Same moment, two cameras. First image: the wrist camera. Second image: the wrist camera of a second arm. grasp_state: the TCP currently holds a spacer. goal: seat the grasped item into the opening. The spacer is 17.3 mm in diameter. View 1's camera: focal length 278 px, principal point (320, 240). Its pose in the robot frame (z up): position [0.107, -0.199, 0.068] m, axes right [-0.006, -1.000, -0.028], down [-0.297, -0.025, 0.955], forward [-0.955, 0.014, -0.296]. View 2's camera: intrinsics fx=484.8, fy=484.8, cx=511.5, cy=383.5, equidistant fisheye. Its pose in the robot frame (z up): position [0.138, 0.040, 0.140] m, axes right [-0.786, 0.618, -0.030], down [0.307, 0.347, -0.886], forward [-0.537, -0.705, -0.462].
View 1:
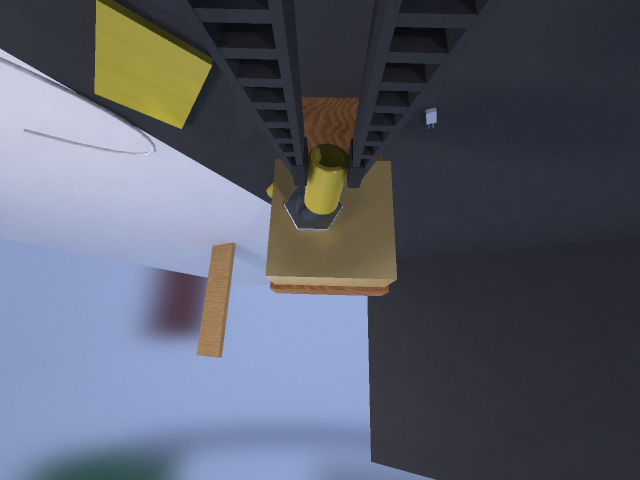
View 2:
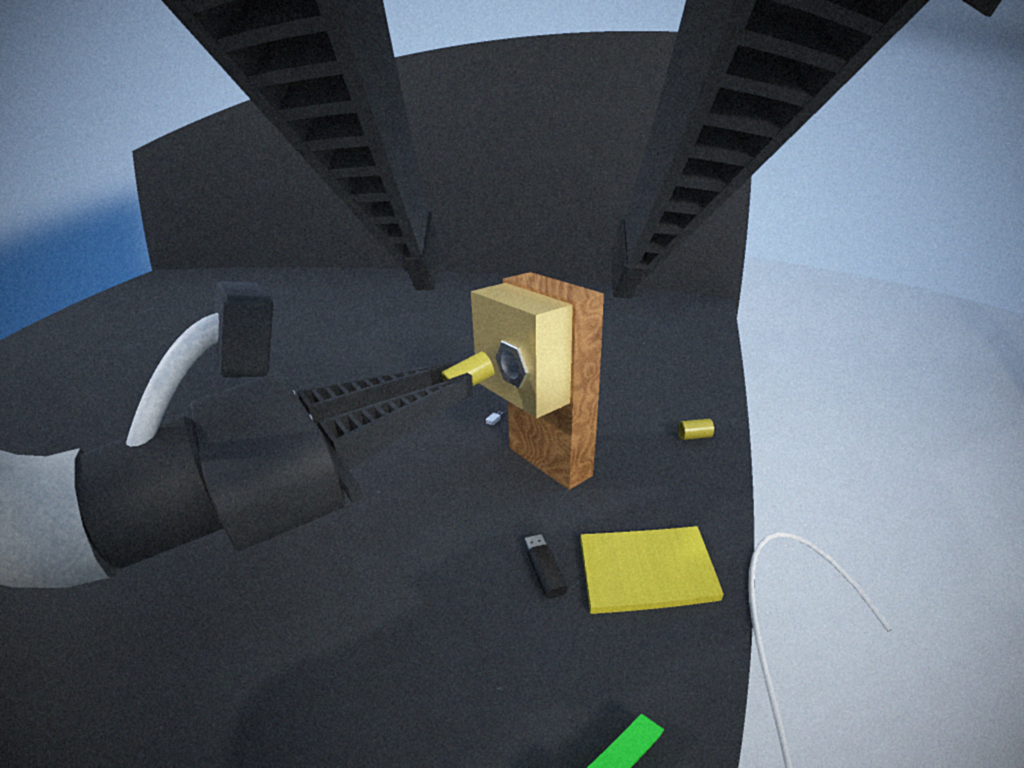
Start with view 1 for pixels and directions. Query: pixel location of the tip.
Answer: (321, 200)
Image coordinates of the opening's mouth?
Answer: (313, 205)
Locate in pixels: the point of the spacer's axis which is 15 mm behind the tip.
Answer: (325, 180)
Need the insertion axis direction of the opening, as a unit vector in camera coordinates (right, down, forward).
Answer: [0.01, 0.30, 0.95]
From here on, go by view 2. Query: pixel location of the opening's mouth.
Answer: (509, 364)
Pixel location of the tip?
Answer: (487, 363)
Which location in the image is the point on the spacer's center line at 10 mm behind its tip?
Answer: (474, 370)
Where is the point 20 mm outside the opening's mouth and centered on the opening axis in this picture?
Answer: (485, 373)
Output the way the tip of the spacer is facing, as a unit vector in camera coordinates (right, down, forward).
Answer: [0.82, -0.46, 0.33]
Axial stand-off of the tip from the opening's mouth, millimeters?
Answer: 15 mm
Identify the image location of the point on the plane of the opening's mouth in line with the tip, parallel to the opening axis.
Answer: (505, 356)
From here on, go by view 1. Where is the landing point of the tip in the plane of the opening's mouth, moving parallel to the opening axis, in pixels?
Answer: (321, 212)
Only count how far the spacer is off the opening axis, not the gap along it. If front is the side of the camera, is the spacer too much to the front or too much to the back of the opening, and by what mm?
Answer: Too much to the front, 5 mm.
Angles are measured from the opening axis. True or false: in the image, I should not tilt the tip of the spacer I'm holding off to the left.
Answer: True
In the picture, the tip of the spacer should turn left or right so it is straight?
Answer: right
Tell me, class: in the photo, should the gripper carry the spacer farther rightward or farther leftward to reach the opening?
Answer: It should carry it farther leftward.
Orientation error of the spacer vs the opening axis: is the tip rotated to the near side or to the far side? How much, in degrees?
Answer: 13° to the near side
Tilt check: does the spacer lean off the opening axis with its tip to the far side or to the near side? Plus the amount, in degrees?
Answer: 13° to the near side
